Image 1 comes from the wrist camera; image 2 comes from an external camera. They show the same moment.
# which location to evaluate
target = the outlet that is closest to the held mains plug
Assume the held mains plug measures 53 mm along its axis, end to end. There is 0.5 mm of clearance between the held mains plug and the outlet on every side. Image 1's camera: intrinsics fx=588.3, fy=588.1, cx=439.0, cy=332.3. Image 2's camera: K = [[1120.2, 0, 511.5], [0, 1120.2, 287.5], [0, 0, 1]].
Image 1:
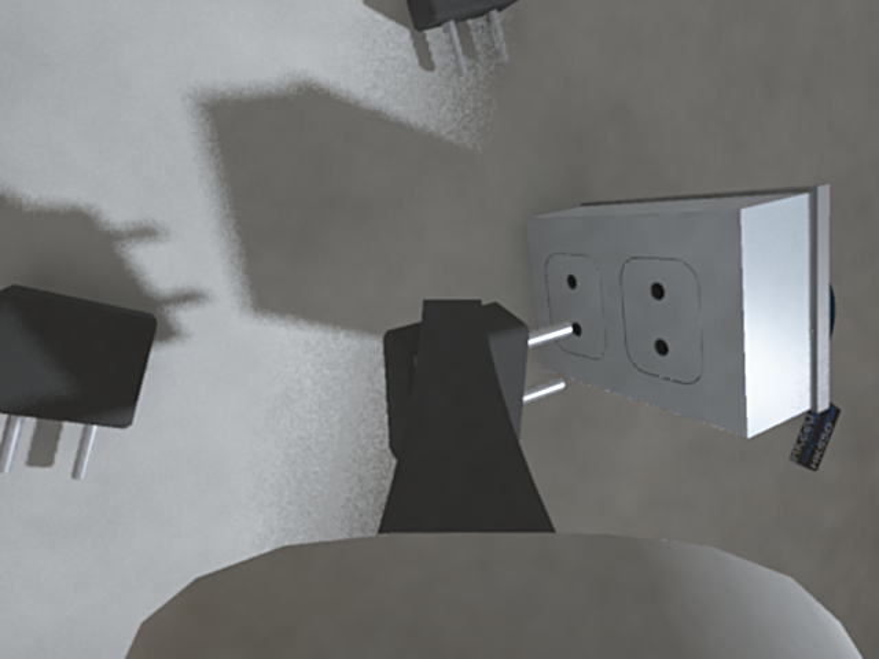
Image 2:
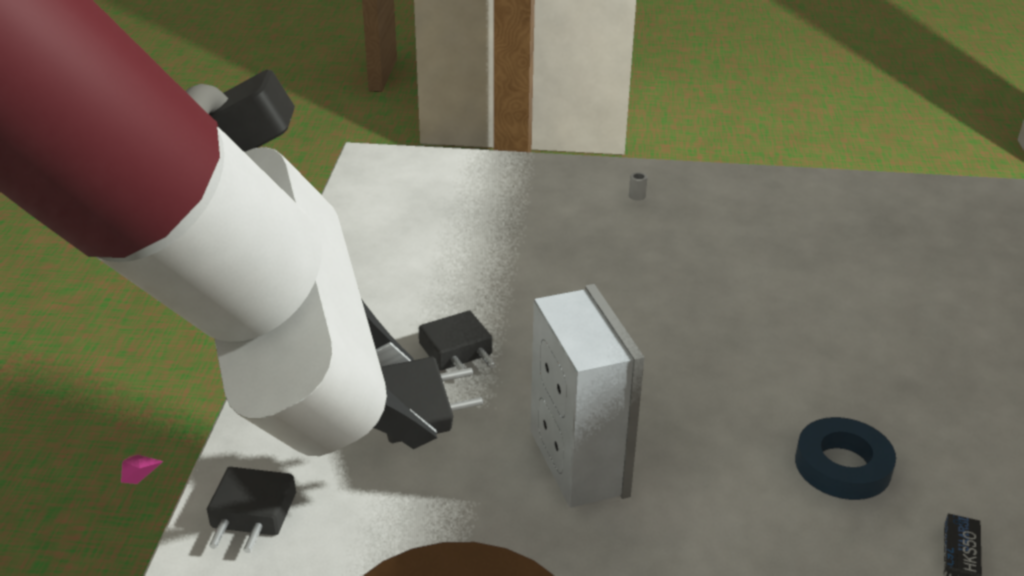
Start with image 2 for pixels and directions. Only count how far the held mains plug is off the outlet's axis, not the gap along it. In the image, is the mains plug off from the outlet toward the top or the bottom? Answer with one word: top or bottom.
top
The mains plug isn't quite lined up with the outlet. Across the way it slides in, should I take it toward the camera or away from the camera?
away
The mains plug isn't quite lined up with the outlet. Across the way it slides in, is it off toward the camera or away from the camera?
toward
